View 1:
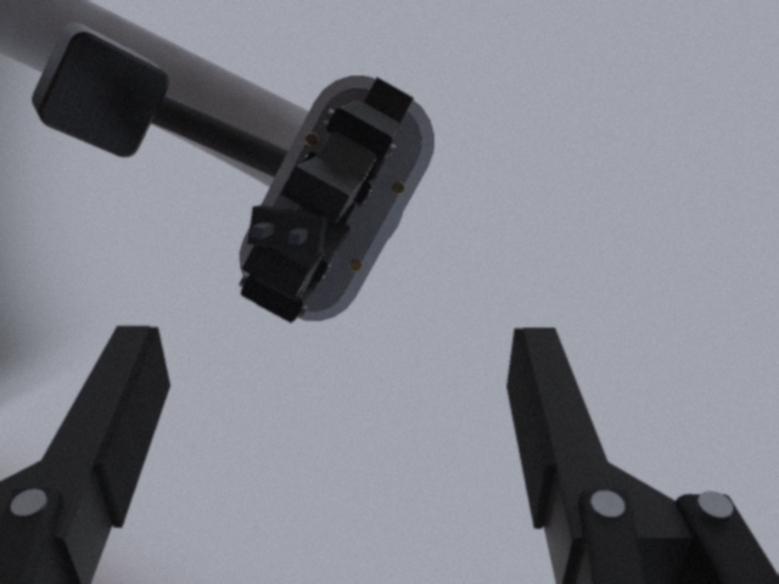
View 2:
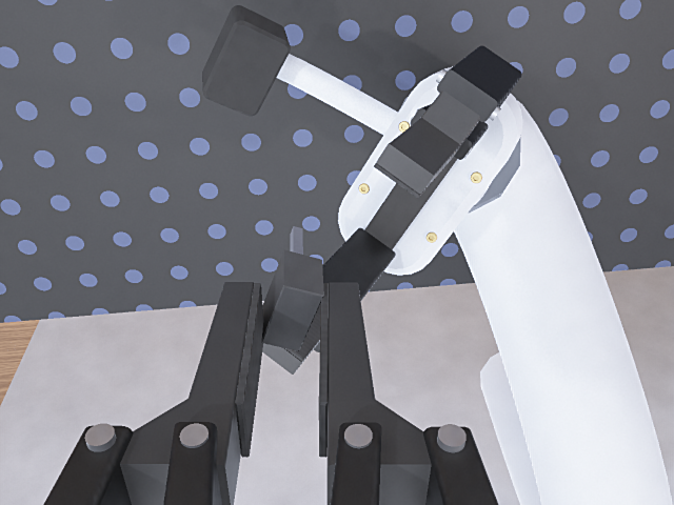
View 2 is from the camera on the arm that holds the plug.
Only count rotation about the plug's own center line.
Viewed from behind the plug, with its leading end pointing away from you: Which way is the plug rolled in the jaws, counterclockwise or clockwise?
clockwise

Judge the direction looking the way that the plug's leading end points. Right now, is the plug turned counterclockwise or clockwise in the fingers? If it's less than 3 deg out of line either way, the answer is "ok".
clockwise

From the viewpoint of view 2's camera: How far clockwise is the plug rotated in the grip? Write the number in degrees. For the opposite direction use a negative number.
19

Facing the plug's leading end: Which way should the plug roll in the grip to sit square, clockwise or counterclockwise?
clockwise
